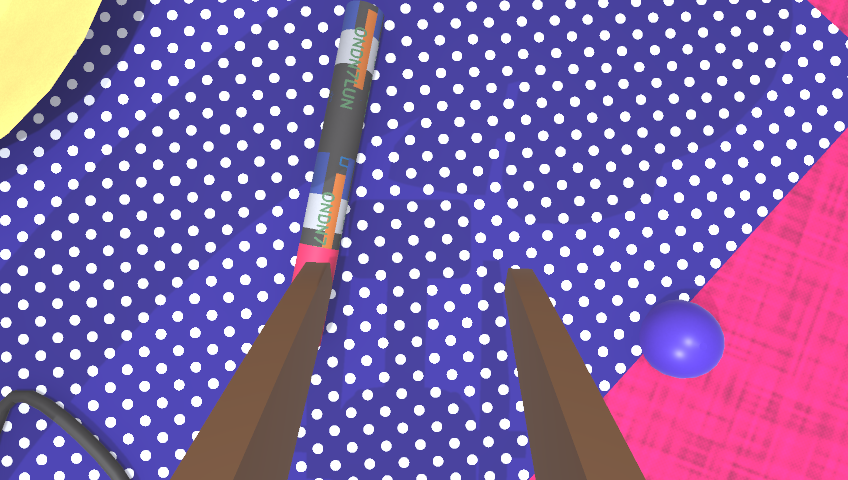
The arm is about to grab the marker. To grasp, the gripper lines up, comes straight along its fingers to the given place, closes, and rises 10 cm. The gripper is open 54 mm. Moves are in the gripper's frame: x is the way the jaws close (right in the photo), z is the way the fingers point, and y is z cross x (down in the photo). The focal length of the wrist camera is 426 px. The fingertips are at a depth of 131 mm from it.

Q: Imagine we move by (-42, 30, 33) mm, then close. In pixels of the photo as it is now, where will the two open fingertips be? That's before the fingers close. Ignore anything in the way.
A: (250, 278) and (382, 282)

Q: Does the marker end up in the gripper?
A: Yes.
